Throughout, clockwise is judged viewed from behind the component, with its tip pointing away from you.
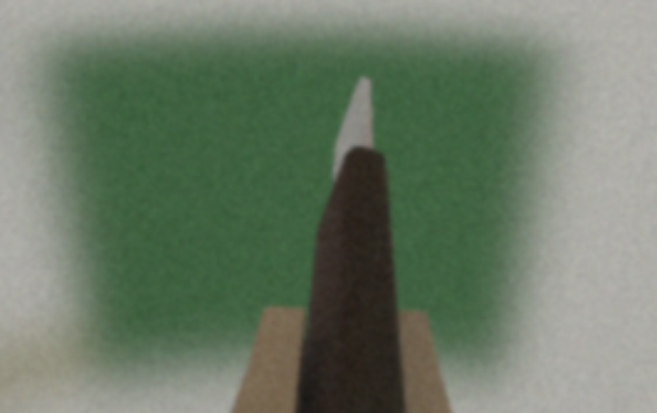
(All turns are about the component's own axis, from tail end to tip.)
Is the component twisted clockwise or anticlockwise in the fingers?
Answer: Clockwise
